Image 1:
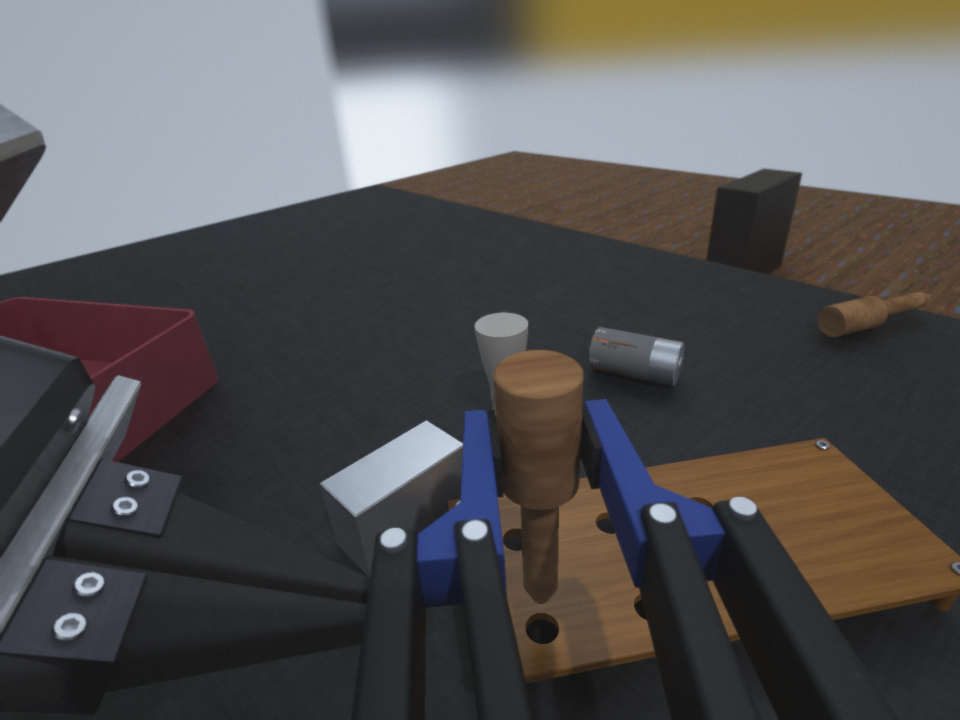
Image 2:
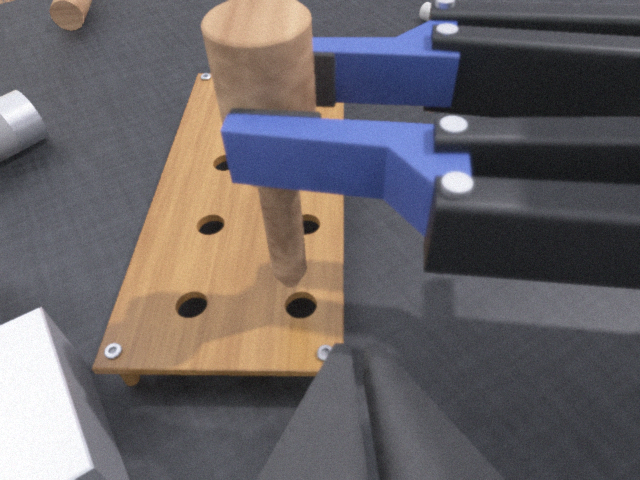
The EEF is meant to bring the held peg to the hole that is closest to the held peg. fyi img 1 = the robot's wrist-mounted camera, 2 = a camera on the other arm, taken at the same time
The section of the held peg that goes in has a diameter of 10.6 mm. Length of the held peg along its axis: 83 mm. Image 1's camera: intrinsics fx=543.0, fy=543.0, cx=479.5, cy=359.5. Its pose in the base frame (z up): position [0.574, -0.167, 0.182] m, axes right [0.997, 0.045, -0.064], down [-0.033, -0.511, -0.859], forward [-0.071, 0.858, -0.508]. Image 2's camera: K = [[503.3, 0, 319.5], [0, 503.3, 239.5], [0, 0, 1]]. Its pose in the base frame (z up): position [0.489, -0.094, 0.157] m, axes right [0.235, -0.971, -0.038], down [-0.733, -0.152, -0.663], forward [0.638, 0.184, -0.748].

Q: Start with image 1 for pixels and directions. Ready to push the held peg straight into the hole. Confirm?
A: No. Move the held peg 2 mm to the near side. Then slide it straight in.
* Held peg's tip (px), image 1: (540, 596)
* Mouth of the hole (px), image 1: (542, 628)
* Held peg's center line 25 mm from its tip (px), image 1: (540, 541)
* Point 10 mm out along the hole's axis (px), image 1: (541, 608)
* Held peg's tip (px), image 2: (291, 280)
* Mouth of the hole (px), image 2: (300, 304)
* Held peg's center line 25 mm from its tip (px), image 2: (283, 226)
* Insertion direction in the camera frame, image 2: [0.04, 0.66, 0.75]
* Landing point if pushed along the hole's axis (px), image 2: (294, 304)
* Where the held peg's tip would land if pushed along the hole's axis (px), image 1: (541, 621)
